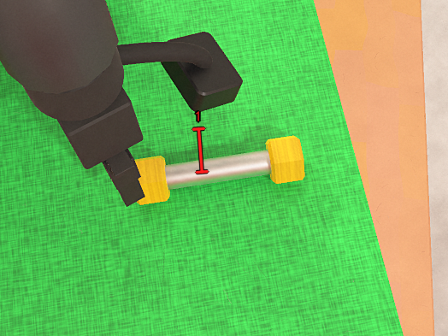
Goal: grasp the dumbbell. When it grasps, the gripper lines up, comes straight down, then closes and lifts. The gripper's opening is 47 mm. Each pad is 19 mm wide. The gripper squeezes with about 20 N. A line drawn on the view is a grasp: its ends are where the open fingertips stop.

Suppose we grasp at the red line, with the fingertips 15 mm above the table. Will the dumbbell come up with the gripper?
No.
